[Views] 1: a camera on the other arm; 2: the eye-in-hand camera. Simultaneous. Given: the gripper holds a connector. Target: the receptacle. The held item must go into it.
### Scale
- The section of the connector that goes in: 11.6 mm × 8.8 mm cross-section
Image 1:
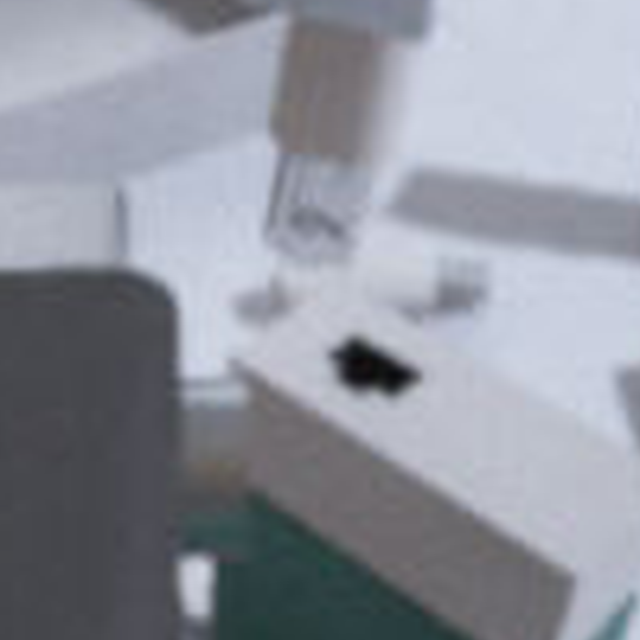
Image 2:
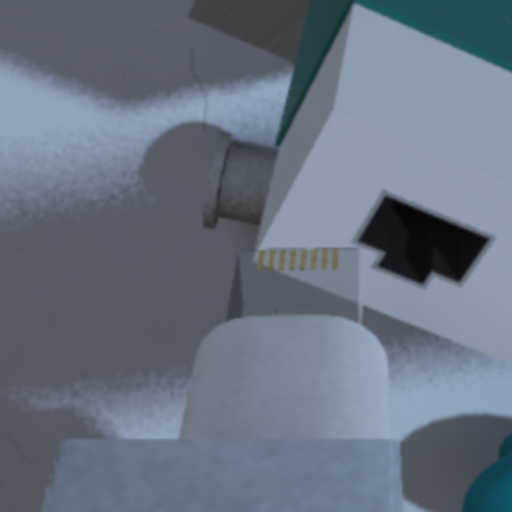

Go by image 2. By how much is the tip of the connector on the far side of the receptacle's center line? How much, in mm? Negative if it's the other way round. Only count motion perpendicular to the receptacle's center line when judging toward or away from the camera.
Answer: -3.8
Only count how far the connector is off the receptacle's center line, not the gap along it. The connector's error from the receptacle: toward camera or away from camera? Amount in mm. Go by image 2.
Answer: Toward camera, 3.8 mm.
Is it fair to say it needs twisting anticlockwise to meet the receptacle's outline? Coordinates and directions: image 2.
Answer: No
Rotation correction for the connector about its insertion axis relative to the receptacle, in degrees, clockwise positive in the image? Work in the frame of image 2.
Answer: +27
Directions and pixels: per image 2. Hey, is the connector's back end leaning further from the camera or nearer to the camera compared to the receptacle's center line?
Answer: nearer
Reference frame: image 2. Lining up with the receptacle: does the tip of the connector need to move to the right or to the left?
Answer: right
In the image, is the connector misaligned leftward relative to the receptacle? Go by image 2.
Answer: Yes
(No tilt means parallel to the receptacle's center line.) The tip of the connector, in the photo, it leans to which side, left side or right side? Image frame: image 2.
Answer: left
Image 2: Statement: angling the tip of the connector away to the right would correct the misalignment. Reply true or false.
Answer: true
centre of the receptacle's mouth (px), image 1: (374, 366)
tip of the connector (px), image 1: (309, 249)
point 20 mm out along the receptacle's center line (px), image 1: (390, 242)
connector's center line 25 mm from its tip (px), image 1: (347, 71)
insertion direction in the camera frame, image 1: [0.03, 0.80, 0.60]
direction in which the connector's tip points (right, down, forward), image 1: [-0.11, 0.86, 0.50]
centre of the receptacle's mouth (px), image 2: (423, 239)
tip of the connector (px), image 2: (301, 276)
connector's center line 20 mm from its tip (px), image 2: (288, 407)
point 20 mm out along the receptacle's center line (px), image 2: (411, 378)
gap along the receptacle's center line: 12.4 mm
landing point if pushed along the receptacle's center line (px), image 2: (316, 196)
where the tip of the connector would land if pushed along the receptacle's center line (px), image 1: (302, 323)
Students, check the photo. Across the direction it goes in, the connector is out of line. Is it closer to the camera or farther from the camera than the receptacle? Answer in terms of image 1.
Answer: Farther
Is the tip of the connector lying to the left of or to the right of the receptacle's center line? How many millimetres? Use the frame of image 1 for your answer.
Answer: left, 10.0 mm
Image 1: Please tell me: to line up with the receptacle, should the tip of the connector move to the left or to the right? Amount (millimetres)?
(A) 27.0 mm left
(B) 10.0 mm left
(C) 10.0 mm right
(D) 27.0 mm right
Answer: C
